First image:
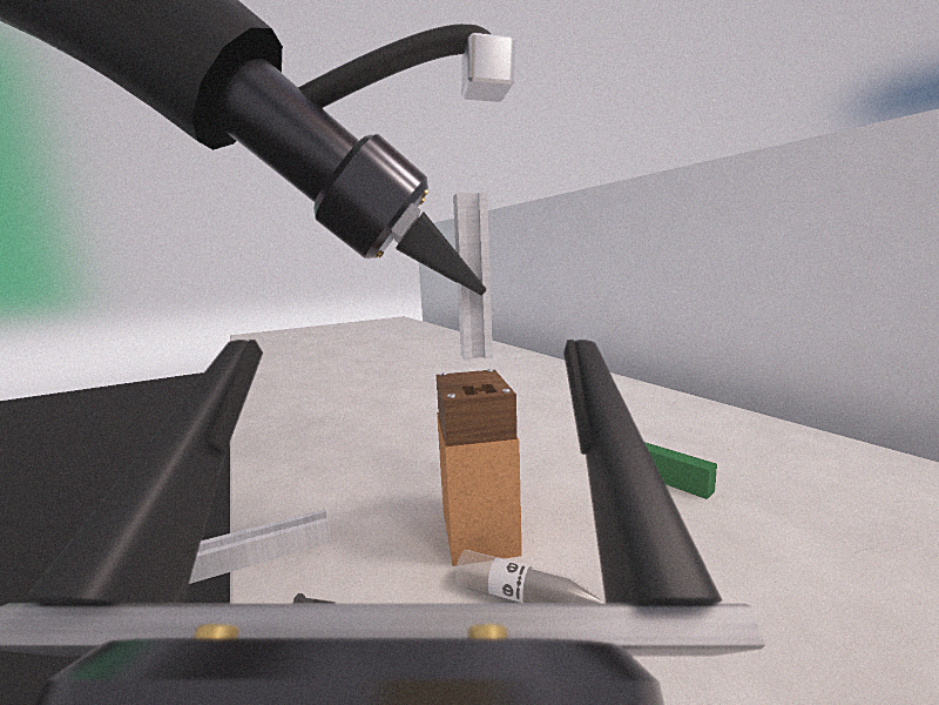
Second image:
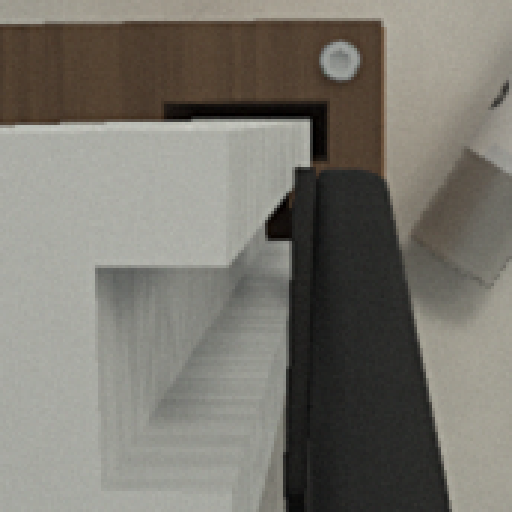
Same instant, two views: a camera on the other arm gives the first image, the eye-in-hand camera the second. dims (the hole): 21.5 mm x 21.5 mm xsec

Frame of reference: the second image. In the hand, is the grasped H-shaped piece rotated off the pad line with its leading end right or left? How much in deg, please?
0°

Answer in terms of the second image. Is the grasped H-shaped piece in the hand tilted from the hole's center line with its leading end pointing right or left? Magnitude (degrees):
0°

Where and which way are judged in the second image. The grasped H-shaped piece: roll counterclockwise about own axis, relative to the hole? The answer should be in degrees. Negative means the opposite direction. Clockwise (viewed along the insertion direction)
0

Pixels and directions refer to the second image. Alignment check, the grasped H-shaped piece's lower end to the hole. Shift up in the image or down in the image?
Up

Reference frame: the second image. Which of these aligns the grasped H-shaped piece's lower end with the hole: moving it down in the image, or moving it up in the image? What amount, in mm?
0.9 mm up

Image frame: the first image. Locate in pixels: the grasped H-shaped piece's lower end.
(476, 356)

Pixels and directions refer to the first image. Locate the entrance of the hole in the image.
(479, 389)

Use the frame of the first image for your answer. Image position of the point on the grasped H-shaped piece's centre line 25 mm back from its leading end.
(474, 320)

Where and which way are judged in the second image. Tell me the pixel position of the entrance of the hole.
(245, 185)

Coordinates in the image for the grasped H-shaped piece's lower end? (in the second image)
(227, 203)

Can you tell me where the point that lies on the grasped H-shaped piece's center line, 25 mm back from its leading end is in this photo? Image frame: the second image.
(204, 220)

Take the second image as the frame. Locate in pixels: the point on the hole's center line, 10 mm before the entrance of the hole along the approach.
(238, 189)

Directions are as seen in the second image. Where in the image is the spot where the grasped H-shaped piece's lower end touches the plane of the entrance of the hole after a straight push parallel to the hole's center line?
(244, 192)

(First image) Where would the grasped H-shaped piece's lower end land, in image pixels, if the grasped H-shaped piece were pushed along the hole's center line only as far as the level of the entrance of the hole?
(477, 389)
